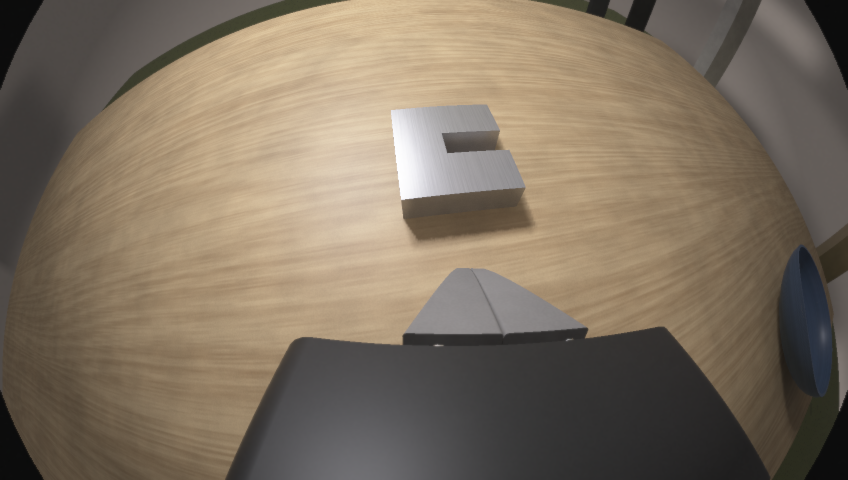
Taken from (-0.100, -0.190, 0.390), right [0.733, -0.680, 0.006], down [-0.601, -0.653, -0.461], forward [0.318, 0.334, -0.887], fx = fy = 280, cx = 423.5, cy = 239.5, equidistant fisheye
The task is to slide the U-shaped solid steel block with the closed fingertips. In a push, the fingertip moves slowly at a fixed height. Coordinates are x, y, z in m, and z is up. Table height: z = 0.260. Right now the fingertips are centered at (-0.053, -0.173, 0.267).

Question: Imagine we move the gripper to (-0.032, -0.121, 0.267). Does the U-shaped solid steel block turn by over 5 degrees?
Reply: Yes.
